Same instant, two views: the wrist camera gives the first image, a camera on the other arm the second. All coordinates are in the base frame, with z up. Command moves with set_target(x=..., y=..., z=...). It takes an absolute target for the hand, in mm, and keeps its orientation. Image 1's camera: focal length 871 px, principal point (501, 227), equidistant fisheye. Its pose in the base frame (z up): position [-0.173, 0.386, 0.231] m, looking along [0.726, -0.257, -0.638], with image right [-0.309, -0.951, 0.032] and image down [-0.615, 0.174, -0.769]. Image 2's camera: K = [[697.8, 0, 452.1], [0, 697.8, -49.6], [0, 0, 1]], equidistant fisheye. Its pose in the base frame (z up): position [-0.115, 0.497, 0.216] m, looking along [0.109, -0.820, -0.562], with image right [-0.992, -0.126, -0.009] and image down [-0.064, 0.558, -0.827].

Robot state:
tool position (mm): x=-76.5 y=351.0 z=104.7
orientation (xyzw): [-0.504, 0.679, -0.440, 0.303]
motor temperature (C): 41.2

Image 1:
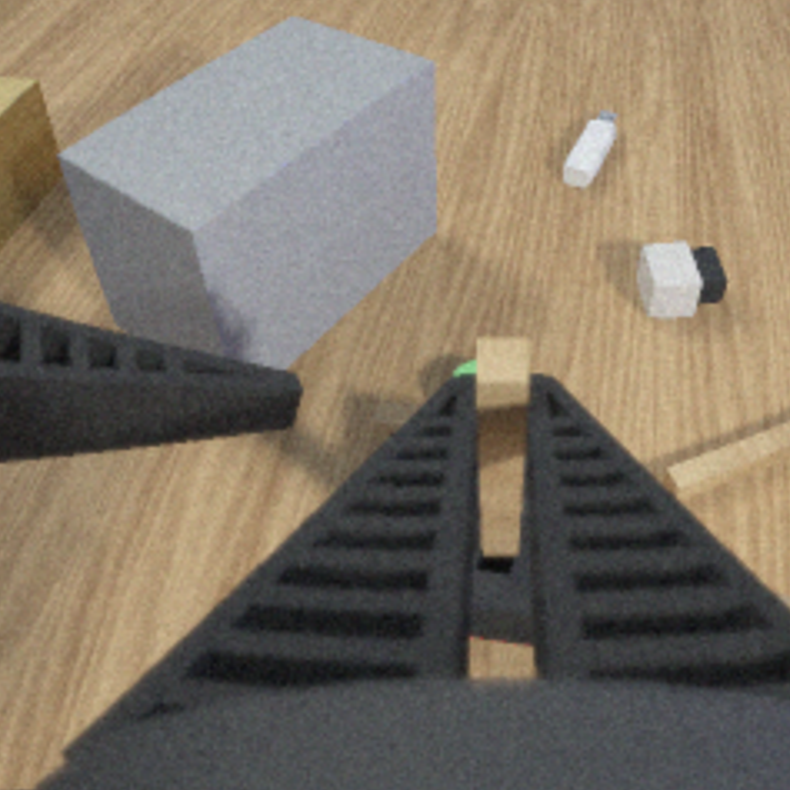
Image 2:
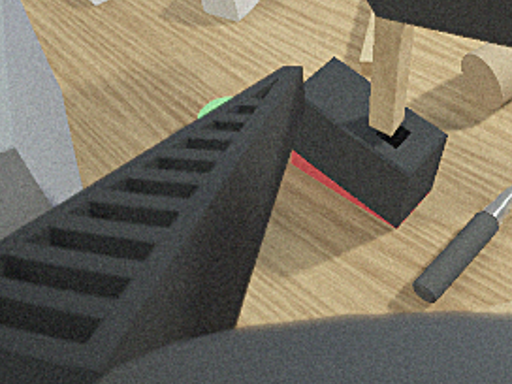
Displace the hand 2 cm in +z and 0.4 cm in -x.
set_target(x=-80.5, y=351.0, z=124.7)
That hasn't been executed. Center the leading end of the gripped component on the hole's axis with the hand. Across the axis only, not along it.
set_target(x=-79.5, y=353.0, z=103.9)
